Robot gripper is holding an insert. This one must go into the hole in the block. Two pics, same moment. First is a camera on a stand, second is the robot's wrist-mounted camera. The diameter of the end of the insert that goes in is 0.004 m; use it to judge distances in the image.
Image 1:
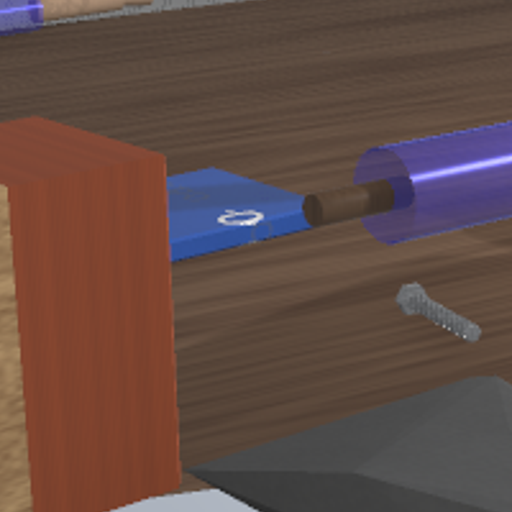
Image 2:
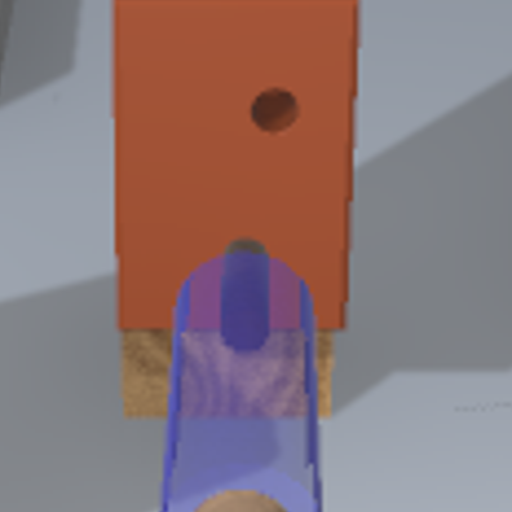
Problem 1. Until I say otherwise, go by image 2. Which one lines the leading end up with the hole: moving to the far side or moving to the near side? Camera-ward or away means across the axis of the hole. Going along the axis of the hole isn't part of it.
Near side

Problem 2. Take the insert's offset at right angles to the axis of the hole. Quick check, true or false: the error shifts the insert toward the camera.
False

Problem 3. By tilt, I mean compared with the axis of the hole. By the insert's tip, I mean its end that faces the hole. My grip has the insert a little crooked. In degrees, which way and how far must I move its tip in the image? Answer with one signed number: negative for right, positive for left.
2°

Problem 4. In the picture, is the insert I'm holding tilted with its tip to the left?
No
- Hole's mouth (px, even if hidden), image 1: x=88, y=231
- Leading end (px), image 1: x=312, y=210
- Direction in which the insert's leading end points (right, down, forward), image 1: [-0.81, 0.22, -0.55]
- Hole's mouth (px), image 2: x=275, y=111
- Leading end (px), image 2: x=245, y=257
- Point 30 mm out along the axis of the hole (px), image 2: x=287, y=239
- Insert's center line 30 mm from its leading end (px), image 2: x=242, y=431
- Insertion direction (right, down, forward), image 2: [0.01, -0.51, 0.86]
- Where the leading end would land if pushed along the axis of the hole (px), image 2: x=238, y=135
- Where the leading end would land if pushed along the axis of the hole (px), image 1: x=108, y=260
